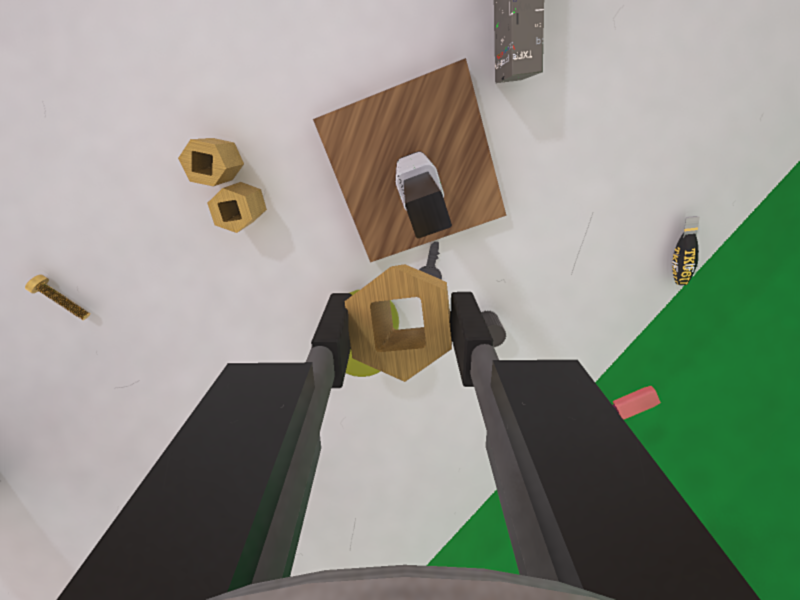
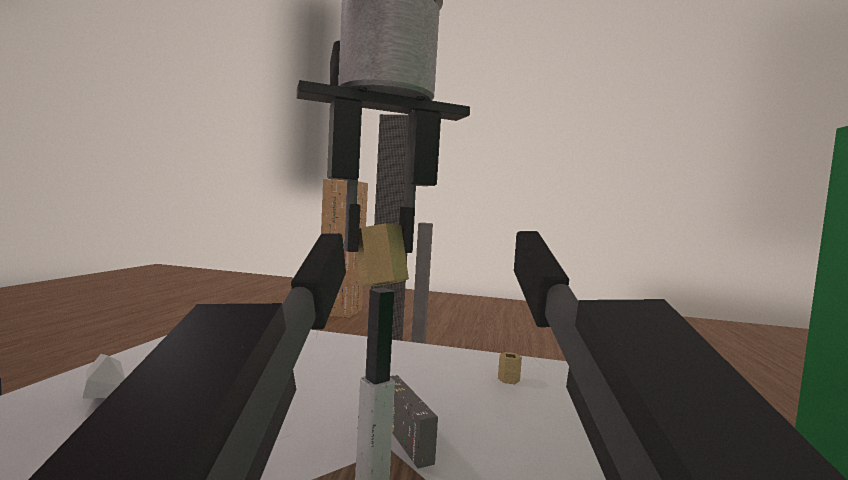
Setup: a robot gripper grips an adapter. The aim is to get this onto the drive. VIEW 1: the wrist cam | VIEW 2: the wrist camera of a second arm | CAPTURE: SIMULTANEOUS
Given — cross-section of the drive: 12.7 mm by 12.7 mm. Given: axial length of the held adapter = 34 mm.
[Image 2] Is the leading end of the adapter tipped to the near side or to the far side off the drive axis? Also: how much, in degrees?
15° to the near side

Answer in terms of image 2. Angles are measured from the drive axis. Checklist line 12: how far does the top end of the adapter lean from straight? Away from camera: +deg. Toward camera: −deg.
15°

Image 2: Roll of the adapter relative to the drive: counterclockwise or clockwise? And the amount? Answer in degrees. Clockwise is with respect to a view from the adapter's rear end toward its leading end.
12° clockwise

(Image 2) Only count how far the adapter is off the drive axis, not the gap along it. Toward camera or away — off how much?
30 mm toward the camera.

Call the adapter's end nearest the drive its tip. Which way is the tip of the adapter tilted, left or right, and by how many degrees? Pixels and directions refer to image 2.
Right, 11 degrees

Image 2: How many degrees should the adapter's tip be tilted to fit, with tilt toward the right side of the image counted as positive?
-11°
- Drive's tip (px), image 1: (428,215)
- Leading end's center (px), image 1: (410,308)
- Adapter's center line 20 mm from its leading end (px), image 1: (403,317)
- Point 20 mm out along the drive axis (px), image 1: (433,229)
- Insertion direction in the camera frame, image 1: [0.00, -0.39, 0.92]
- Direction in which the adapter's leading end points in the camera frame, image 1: [0.12, -0.10, 0.99]
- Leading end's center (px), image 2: (384,283)
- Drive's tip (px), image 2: (382,290)
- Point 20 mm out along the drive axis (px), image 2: (383,260)
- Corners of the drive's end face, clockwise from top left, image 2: (369,289), (384,287), (395,291), (379,292)
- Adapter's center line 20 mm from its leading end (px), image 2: (380,250)
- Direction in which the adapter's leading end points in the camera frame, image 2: [0.15, 0.98, -0.15]
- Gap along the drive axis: 11 mm
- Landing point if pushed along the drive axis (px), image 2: (383,300)
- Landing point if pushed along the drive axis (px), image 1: (409,296)

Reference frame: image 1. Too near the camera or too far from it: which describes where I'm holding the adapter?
Too far from it.
